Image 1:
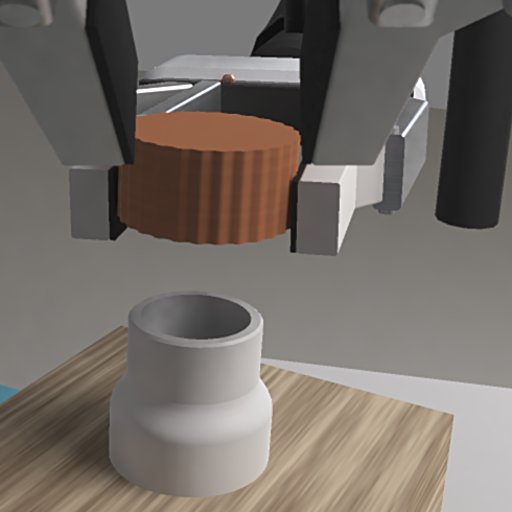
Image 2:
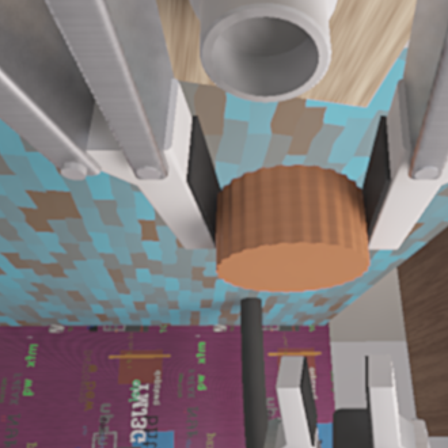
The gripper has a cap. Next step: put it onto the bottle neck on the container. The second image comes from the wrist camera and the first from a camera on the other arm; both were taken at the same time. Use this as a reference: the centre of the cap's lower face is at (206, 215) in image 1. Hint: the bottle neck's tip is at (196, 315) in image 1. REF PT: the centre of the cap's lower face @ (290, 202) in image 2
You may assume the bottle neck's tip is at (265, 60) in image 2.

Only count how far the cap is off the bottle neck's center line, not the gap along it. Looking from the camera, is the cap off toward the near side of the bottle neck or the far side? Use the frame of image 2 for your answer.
Far side

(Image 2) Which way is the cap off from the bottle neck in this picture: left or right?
right
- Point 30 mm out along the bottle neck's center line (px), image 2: (268, 151)
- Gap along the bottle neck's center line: 3.5 cm
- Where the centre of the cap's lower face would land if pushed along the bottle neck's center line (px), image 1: (198, 347)
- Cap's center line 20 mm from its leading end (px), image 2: (292, 266)

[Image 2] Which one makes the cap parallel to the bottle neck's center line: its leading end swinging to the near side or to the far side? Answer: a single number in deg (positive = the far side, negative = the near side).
0
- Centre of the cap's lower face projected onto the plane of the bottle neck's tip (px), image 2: (285, 104)
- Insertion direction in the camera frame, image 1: [-0.06, 0.96, 0.27]

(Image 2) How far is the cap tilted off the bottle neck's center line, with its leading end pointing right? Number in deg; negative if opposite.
0

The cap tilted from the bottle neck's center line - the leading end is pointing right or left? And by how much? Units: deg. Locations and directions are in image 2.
0°
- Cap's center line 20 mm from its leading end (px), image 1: (210, 135)
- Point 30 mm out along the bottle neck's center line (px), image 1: (201, 211)
